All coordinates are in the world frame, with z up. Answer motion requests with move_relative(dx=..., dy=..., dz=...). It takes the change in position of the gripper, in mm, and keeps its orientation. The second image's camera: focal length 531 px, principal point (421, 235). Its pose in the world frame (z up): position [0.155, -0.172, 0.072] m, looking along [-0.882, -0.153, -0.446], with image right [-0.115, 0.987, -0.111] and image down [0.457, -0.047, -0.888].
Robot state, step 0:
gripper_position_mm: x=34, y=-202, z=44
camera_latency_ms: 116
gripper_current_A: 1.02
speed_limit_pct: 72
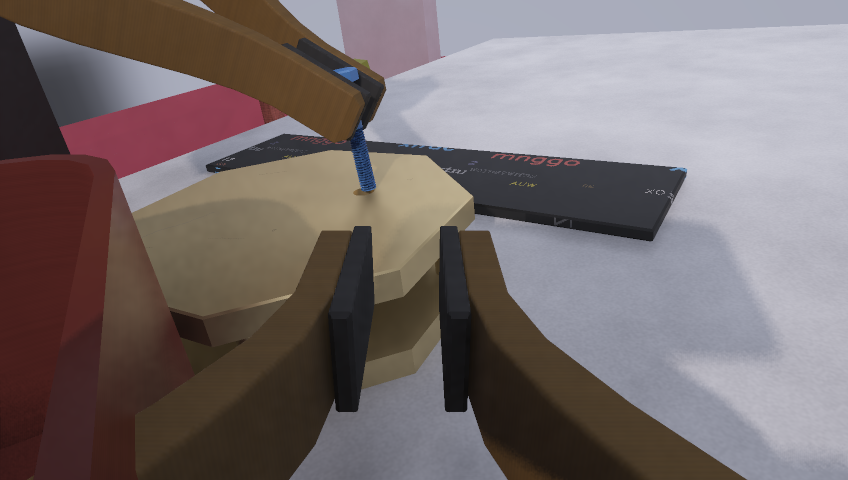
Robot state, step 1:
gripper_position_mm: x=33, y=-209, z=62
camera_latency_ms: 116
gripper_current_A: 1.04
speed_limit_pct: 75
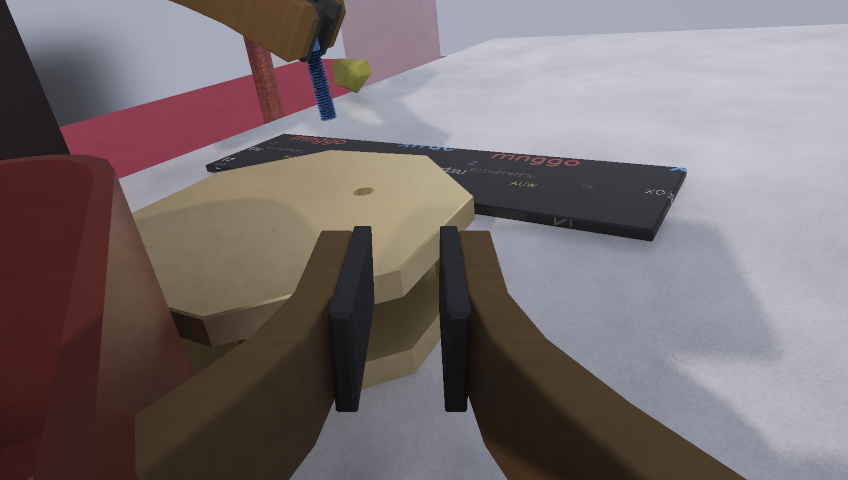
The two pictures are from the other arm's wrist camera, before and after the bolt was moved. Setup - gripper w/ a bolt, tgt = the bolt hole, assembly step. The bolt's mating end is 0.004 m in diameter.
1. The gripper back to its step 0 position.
move_relative(dx=1, dy=7, dz=-18)
